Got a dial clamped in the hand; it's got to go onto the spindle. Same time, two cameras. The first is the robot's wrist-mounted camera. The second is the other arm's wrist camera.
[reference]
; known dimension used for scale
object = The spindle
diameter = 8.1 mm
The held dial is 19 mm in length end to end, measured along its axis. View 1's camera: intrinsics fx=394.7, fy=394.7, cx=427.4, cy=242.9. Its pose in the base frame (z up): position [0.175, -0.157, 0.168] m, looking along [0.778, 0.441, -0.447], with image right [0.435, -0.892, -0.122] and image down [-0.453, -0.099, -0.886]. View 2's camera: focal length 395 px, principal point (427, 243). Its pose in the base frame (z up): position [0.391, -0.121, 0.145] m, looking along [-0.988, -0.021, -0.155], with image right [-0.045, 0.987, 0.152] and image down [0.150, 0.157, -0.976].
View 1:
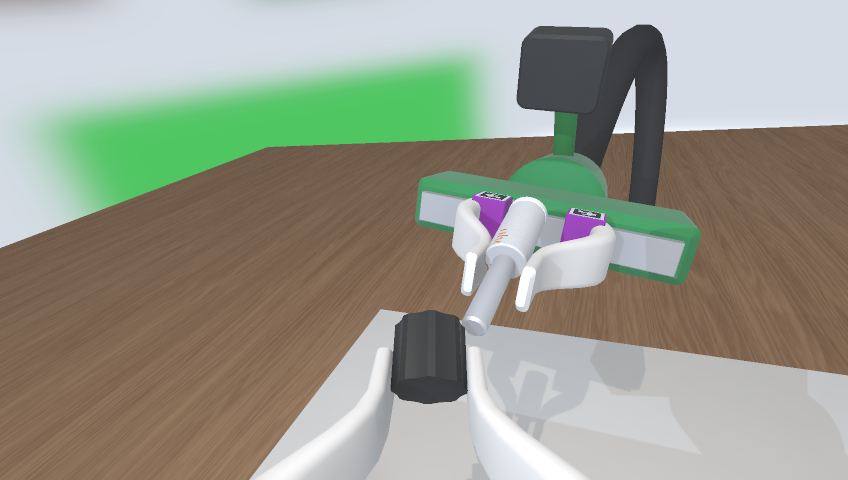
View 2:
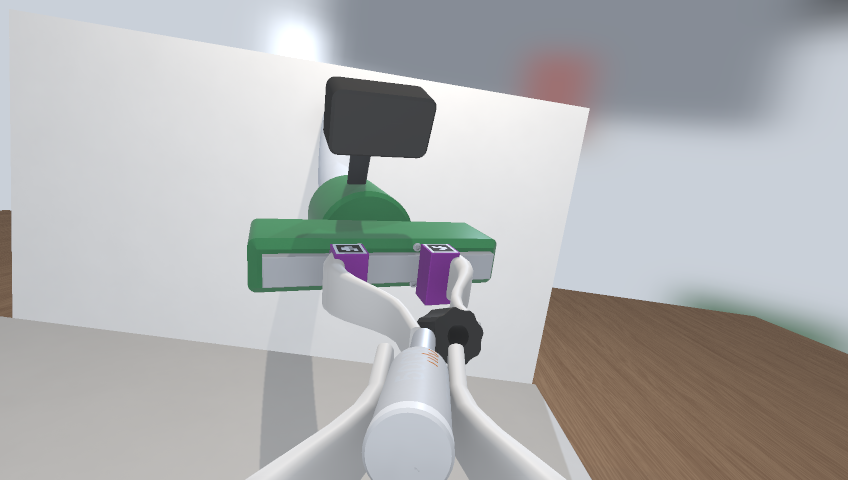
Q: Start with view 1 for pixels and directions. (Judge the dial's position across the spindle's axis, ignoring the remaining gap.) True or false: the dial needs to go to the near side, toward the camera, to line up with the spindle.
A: True
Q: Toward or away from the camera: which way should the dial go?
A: Toward the camera
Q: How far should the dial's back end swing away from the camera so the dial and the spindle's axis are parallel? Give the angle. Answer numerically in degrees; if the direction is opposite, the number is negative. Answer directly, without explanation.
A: -7
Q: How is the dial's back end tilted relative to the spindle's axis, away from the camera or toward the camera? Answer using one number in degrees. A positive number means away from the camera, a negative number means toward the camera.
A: 7
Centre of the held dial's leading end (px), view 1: (429, 327)
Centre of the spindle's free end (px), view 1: (473, 328)
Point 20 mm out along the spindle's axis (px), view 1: (447, 381)
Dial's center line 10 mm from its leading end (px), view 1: (429, 358)
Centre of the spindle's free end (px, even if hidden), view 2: (423, 338)
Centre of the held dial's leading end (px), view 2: (458, 336)
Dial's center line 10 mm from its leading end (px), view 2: (446, 335)
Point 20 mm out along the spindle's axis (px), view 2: (425, 324)
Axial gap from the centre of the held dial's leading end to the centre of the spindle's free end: 0.5 cm
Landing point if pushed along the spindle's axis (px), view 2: (458, 339)
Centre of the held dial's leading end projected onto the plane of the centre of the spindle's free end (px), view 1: (436, 316)
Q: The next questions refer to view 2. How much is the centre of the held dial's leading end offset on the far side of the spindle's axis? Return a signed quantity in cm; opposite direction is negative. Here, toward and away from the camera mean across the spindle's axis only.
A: 0.1
